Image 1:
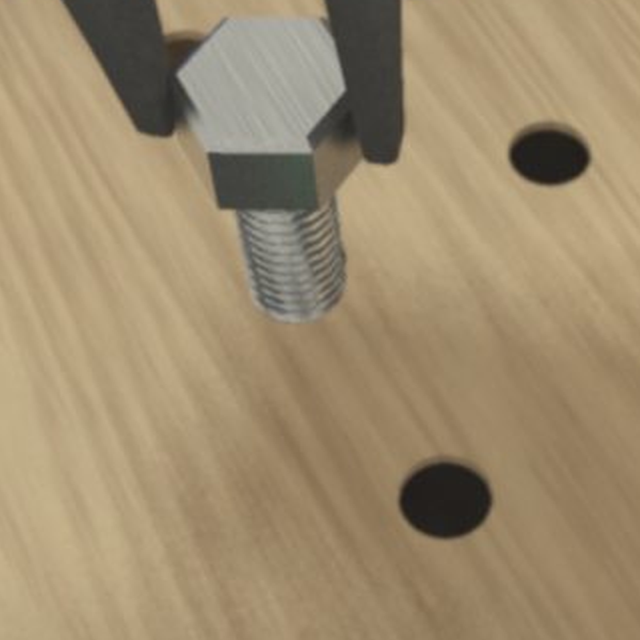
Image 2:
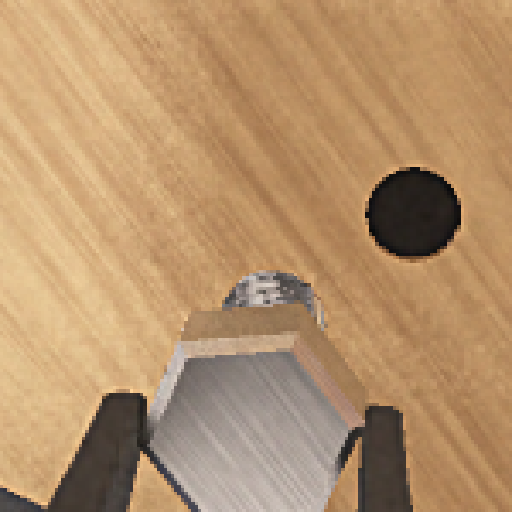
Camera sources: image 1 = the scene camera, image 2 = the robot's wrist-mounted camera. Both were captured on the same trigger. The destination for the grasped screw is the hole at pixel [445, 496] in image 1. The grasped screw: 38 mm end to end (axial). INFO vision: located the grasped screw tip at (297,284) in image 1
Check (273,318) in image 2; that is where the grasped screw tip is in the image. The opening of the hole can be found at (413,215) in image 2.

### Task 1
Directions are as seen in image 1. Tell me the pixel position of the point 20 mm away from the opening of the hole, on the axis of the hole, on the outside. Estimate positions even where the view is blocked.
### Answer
(444,424)
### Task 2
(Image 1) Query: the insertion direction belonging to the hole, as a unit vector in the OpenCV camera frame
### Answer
[0.04, 0.58, 0.81]
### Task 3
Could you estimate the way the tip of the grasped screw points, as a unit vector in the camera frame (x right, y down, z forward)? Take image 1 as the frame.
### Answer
[0.05, 0.58, 0.81]
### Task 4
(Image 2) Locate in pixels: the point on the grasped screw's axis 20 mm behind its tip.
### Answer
(261,375)
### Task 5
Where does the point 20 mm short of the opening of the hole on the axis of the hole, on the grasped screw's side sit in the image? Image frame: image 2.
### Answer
(418,252)
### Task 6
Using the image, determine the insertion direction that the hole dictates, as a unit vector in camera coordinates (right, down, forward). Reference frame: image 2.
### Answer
[-0.03, -0.40, 0.92]
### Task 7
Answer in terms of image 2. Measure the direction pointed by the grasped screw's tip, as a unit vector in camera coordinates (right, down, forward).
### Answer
[-0.02, -0.40, 0.92]
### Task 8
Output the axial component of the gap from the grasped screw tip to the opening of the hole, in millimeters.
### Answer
49.2
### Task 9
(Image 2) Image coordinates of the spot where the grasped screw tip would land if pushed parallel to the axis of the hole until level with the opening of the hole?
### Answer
(288,215)
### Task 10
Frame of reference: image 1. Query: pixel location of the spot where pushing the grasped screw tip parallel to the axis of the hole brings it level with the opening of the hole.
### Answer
(322,483)
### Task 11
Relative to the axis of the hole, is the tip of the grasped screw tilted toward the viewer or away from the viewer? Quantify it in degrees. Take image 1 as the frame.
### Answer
0.2° toward
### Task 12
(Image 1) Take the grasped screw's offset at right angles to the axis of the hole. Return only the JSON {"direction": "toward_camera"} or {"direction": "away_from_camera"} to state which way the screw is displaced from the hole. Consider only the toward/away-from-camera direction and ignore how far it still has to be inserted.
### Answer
{"direction": "away_from_camera"}
